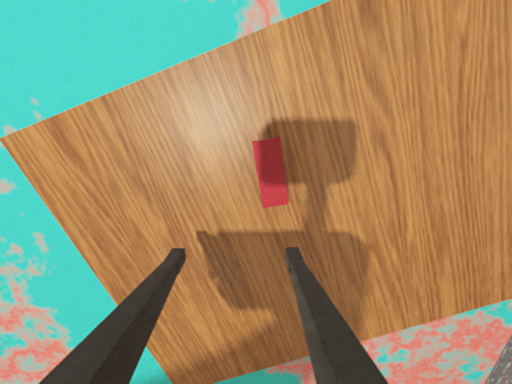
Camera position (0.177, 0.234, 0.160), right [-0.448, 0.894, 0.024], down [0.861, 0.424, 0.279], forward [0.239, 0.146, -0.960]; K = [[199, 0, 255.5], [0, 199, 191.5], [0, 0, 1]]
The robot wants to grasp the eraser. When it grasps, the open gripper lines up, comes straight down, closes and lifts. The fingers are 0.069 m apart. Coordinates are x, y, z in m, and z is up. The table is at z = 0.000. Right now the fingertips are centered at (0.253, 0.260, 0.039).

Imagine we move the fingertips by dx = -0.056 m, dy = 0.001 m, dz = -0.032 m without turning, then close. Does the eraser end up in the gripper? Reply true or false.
true

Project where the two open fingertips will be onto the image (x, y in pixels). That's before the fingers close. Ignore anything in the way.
(225, 174) and (313, 174)

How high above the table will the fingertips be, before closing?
0.007 m

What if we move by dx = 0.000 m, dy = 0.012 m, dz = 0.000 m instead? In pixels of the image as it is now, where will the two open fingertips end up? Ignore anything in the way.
(201, 260) and (299, 259)

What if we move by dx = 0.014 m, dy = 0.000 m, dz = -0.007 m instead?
(182, 263) and (274, 262)

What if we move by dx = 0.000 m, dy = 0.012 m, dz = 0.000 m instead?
(202, 260) and (300, 259)

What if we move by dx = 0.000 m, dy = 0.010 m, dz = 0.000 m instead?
(199, 259) and (297, 258)

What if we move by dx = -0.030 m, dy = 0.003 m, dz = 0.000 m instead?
(206, 220) and (310, 219)

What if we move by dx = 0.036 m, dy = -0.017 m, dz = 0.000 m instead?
(146, 284) and (241, 283)

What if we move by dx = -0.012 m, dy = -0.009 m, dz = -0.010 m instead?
(184, 229) and (280, 228)
